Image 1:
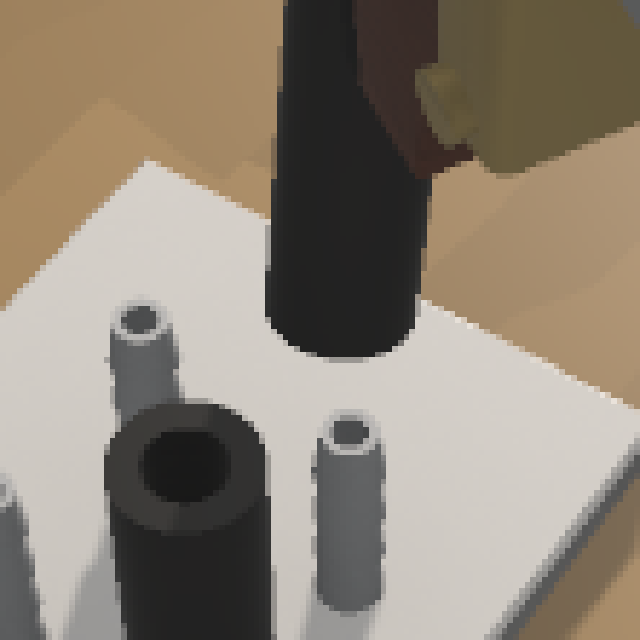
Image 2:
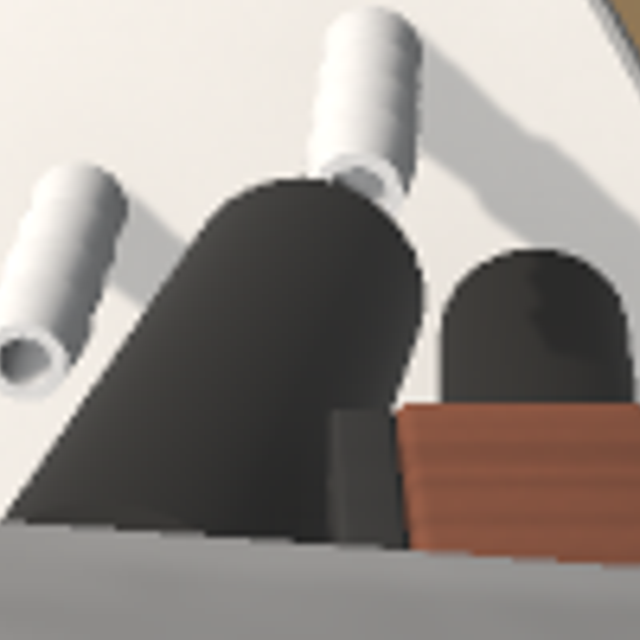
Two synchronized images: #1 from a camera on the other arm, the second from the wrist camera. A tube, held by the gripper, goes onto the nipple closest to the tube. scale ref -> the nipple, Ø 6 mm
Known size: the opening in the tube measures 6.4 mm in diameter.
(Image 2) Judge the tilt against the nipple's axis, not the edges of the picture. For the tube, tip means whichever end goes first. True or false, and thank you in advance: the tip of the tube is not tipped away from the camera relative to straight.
False
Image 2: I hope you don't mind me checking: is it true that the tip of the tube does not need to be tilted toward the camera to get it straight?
No
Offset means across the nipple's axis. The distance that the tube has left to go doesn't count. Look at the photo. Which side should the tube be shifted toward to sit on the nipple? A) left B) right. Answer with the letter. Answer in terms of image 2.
B
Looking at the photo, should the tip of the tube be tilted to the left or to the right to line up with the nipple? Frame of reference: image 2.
To the left.
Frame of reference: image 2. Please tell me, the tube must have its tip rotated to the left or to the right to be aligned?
To the left.
